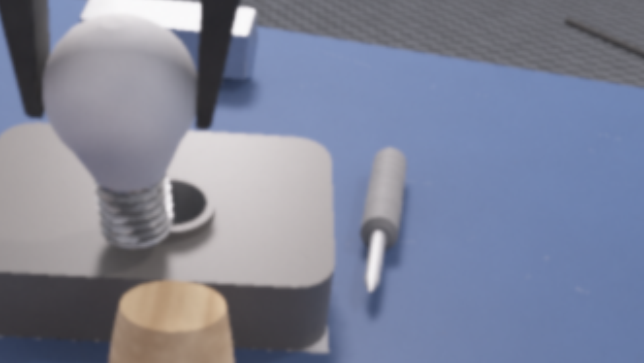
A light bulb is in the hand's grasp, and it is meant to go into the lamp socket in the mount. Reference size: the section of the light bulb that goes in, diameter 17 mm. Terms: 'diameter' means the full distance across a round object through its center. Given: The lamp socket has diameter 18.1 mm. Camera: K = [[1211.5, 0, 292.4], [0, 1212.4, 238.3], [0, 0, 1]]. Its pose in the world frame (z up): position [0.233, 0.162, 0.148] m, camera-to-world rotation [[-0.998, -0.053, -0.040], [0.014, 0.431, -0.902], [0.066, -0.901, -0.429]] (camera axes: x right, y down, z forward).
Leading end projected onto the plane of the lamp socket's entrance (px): (136, 230)
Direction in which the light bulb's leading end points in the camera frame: [0.01, 0.78, 0.63]
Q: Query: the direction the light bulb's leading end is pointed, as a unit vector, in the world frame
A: [-0.07, -0.23, -0.97]
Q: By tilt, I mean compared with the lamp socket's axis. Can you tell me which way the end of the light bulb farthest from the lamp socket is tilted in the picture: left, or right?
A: Left
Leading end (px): (136, 228)
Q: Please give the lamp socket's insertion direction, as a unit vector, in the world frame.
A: [0.00, -0.25, -0.97]
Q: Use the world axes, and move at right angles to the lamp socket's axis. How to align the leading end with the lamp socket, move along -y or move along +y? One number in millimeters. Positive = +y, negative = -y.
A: -10.9
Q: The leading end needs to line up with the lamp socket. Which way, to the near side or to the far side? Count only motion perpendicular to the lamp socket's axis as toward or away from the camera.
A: Far side
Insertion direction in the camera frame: [-0.07, 0.77, 0.64]
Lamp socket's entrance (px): (169, 202)
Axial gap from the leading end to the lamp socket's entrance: 0.7 mm
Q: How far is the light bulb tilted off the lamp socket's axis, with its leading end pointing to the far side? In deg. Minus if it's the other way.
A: -1
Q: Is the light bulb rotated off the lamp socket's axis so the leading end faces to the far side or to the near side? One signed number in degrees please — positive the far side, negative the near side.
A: -1
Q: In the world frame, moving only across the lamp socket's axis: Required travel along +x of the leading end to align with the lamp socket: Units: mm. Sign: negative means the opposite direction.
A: -6.8
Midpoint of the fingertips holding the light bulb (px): (122, 107)
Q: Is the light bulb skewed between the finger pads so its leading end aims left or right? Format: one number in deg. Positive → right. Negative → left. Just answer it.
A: +5
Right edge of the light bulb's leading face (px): (169, 225)
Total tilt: 4°
